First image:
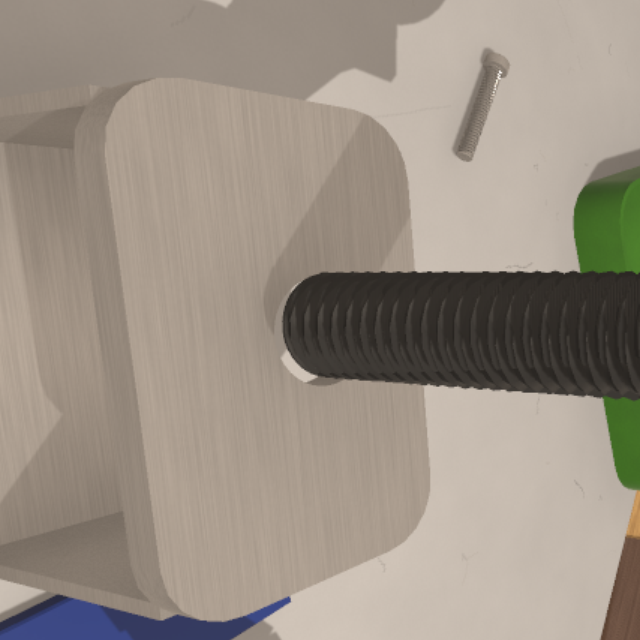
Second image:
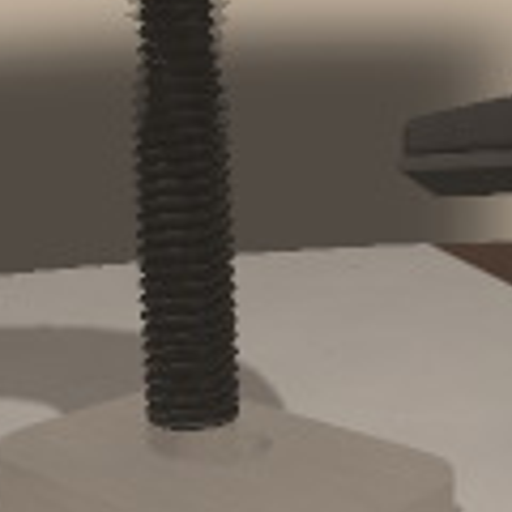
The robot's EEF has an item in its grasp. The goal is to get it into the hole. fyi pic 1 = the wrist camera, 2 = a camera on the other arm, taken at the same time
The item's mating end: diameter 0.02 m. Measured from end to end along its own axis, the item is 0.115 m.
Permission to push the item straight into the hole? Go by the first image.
Not yet. Move the item 1.2 mm down in the image and 5.8 mm away from the camera. Then slide it straight in.
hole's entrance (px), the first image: (324, 331)
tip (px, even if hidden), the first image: (326, 325)
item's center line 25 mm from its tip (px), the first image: (431, 328)
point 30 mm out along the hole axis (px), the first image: (444, 336)
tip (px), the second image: (193, 416)
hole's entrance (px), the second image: (221, 444)
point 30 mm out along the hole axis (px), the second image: (215, 305)
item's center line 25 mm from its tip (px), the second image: (187, 297)
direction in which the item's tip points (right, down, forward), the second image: [0.01, 0.92, 0.40]
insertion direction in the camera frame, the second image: [0.01, 0.92, 0.40]
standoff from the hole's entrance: 7.5 mm
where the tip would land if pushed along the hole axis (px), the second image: (195, 450)
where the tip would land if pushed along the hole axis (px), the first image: (298, 324)
